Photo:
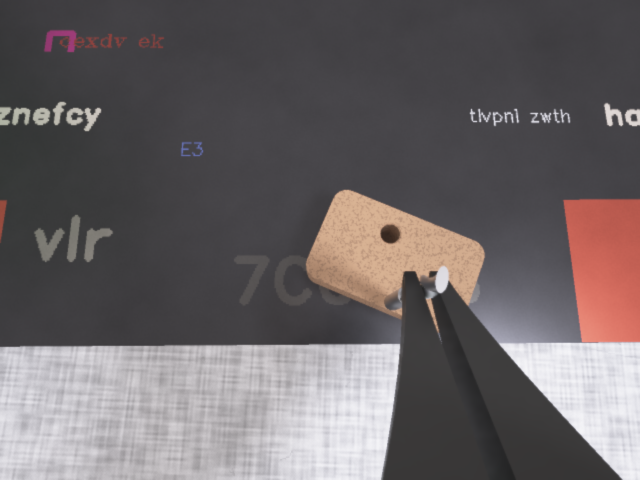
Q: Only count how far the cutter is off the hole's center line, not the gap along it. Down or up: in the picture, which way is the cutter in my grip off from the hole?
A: down
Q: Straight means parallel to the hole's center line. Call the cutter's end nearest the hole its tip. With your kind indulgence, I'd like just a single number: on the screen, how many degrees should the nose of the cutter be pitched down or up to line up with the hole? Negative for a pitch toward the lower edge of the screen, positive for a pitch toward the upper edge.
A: +2.4°
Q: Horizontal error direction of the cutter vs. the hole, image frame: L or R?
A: L
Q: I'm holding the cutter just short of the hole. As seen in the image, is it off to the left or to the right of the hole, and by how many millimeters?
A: To the left, 2 mm
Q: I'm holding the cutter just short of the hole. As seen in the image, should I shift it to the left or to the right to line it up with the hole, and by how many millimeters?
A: To the right, 2 mm
